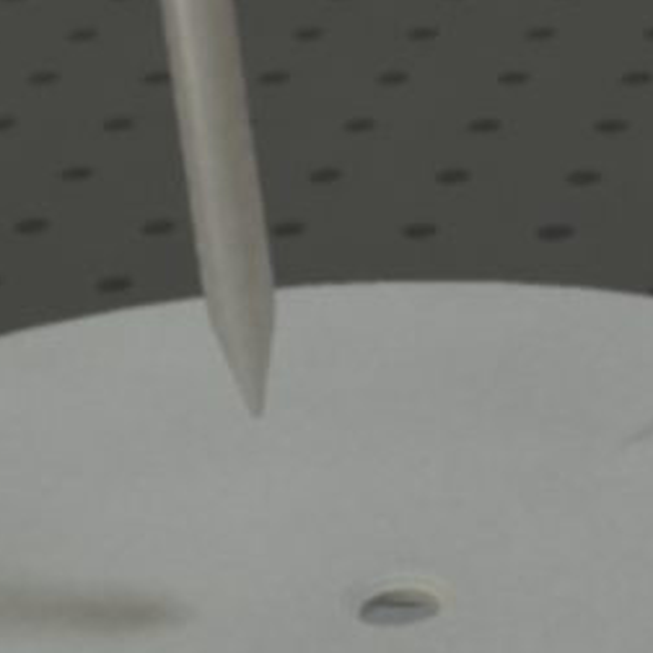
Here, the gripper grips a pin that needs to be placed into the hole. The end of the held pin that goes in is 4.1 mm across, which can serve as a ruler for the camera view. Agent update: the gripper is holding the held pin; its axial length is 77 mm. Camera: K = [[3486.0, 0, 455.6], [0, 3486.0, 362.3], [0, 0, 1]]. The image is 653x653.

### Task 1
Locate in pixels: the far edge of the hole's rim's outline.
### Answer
(395, 577)

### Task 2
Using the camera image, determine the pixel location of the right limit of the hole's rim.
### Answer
(439, 592)

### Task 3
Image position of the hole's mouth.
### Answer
(398, 597)

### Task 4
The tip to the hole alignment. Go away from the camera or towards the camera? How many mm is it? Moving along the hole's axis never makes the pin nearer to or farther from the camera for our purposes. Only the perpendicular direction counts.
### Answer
2.3 mm towards

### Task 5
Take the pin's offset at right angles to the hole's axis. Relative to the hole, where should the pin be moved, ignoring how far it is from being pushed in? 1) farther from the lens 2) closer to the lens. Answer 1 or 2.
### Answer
2

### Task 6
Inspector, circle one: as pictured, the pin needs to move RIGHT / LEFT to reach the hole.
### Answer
Right

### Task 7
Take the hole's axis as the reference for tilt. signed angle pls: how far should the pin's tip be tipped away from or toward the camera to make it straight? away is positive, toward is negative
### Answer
+18°

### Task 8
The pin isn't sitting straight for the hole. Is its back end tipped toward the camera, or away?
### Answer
Away

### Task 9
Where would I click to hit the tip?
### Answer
(257, 417)

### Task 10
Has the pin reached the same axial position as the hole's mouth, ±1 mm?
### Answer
no

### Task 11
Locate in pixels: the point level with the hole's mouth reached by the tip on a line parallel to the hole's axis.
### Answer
(280, 593)

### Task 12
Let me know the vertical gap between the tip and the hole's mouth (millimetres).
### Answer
11.9

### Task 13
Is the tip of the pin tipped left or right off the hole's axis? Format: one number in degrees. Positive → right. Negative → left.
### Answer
1

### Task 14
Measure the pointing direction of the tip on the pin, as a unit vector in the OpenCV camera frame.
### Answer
[0.14, 0.98, 0.12]

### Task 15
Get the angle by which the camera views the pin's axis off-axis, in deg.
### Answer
83
